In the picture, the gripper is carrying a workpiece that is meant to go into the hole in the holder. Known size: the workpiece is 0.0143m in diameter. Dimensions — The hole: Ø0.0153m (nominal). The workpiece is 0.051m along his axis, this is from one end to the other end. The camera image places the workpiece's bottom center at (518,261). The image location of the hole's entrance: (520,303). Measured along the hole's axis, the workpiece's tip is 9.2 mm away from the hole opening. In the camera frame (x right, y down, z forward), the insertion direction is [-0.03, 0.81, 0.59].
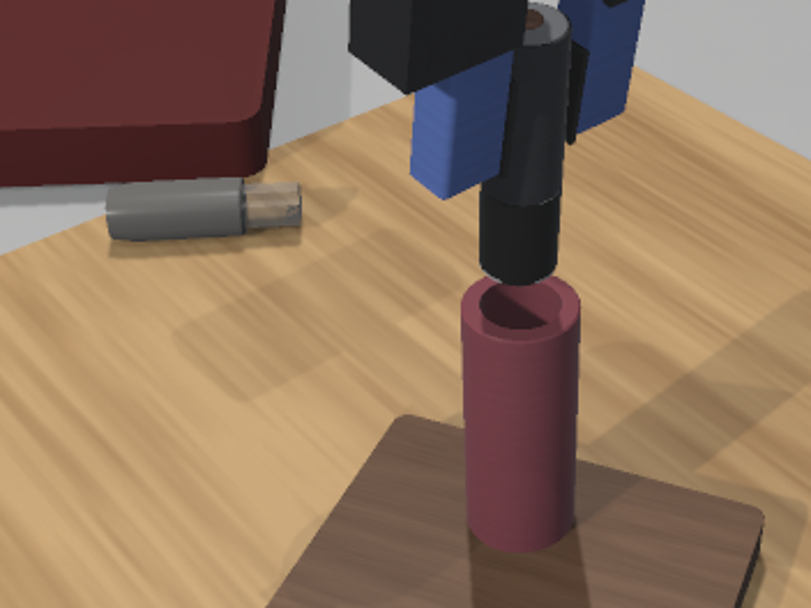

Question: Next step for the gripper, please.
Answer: Tilt the workpiece's tail end 4 deg further from the camera, pivoting on its bottom. Shift the workpiece 1 mm to the right and 1 mm nearer to the camera. Then slide it straight in.
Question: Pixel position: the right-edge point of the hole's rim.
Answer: (562,303)
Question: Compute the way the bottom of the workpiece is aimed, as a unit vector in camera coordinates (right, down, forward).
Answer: [-0.06, 0.77, 0.64]
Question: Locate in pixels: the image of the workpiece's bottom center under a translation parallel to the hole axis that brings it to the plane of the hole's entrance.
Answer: (518,302)
